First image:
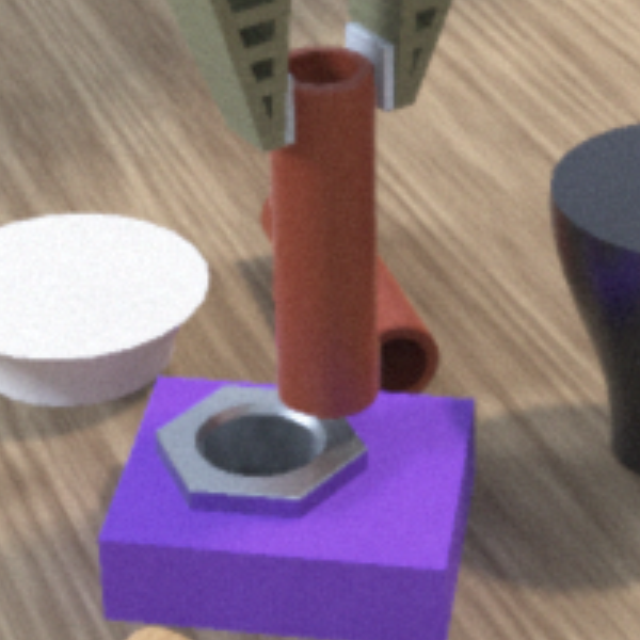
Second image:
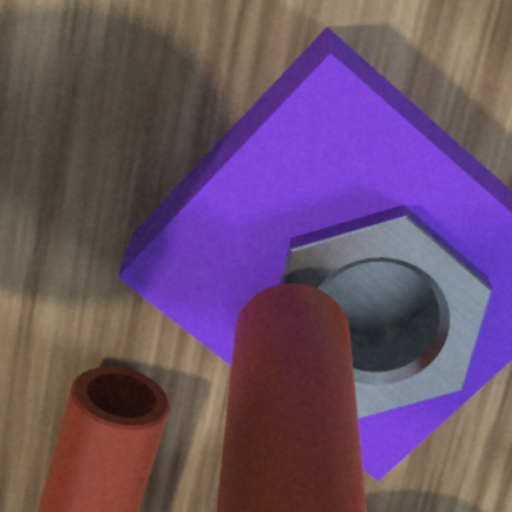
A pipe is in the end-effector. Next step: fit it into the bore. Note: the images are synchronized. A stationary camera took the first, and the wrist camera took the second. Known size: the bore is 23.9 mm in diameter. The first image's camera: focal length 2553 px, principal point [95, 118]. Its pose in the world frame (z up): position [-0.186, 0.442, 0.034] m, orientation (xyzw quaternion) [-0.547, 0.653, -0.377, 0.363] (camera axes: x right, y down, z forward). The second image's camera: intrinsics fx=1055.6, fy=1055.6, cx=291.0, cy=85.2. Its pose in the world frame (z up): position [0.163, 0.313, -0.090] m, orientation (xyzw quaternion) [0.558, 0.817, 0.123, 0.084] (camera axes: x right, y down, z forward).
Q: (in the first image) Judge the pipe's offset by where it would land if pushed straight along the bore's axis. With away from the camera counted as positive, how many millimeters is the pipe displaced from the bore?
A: 7.9 mm

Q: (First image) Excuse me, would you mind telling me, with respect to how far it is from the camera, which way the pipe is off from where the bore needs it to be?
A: Too far from the camera

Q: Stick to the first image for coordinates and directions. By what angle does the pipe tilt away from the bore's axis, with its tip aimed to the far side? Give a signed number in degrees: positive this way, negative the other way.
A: 0

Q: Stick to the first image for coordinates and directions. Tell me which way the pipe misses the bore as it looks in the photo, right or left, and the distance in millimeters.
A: Right, 14.5 millimeters

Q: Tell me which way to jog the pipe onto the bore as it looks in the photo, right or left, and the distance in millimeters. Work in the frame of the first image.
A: Left, 14.5 millimeters
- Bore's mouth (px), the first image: [260, 439]
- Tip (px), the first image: [328, 390]
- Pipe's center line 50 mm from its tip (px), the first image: [323, 181]
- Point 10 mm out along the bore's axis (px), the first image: [258, 398]
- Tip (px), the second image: [292, 334]
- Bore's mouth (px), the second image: [378, 322]
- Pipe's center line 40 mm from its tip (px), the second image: [291, 474]
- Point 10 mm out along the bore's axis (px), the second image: [382, 350]
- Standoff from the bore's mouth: 6.4 mm
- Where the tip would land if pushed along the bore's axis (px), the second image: [292, 317]
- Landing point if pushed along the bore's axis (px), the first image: [328, 416]
